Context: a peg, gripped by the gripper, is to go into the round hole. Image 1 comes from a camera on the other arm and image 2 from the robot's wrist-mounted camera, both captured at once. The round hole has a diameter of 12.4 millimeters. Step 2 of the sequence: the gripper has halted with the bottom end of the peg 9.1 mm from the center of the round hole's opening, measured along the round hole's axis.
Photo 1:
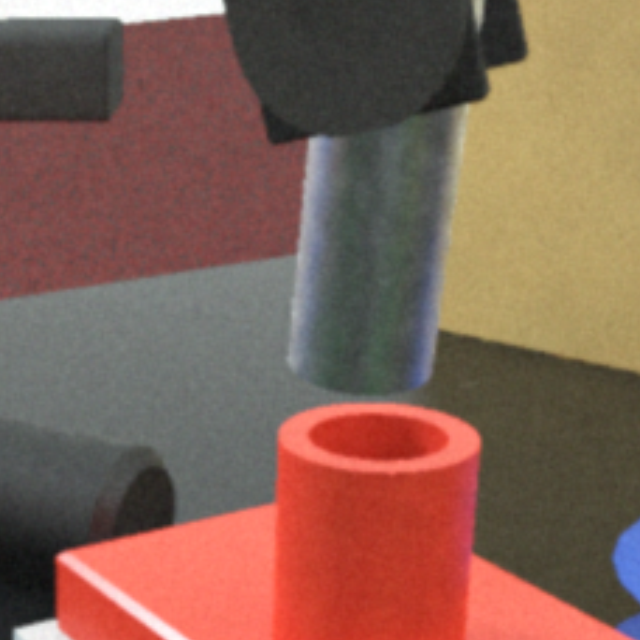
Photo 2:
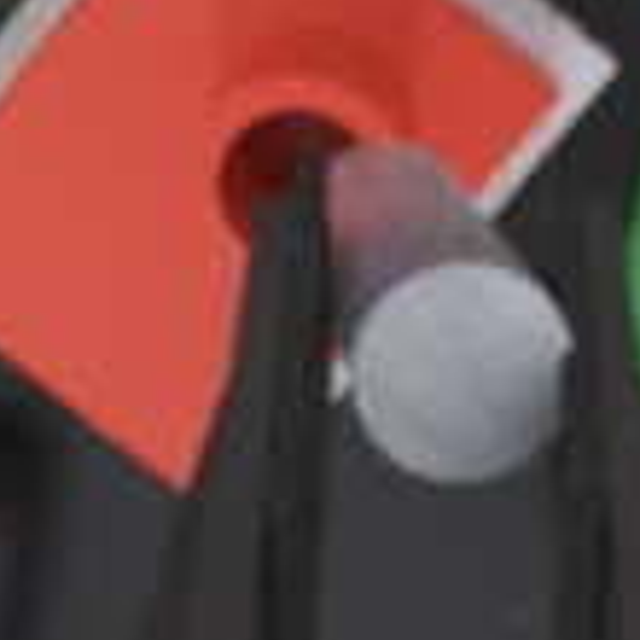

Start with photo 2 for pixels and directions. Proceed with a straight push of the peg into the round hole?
Not yet. Tilt the peg's tail end 7° left and 5° toward the bottom of the picture, pivoting on its tip. Move the peg 7 mm left. Then guide it straight in.
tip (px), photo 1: [359, 363]
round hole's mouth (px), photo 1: [378, 436]
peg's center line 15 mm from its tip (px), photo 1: [379, 196]
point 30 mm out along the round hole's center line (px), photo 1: [396, 100]
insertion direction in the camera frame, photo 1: [0.04, 0.92, 0.39]
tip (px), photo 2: [387, 221]
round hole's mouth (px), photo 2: [296, 186]
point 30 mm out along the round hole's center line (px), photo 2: [262, 300]
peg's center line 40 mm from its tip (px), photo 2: [447, 340]
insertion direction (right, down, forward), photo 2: [0.02, -0.23, 0.97]
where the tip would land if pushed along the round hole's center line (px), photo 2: [391, 190]
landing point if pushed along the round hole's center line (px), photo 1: [354, 463]

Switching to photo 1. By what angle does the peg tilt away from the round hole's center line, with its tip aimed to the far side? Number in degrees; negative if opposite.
8

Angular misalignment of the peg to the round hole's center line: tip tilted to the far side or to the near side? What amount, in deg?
far side, 8°
